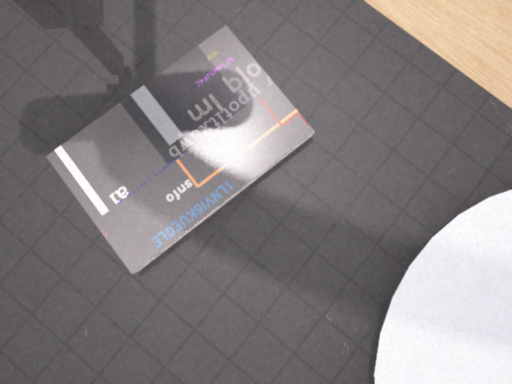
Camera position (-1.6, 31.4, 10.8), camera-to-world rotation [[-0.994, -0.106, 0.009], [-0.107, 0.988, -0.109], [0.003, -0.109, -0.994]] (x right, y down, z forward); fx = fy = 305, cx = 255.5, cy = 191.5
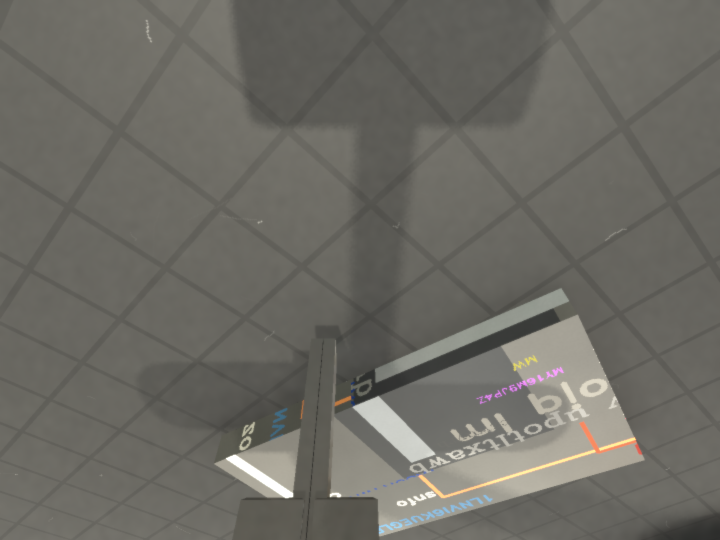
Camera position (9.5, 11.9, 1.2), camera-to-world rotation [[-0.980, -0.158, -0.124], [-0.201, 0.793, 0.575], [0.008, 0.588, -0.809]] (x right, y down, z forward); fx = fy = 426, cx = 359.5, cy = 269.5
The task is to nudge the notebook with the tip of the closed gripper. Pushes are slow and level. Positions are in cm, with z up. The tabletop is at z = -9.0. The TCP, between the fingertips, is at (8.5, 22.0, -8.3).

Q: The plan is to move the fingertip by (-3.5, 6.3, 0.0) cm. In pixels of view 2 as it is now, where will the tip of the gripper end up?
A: (384, 465)

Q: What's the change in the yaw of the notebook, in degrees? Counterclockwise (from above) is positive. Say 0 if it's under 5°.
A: 26

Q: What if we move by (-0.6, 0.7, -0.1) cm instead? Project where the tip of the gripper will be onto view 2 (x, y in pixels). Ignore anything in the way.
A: (338, 363)

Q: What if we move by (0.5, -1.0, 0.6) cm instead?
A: (311, 340)

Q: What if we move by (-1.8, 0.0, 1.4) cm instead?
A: (380, 393)
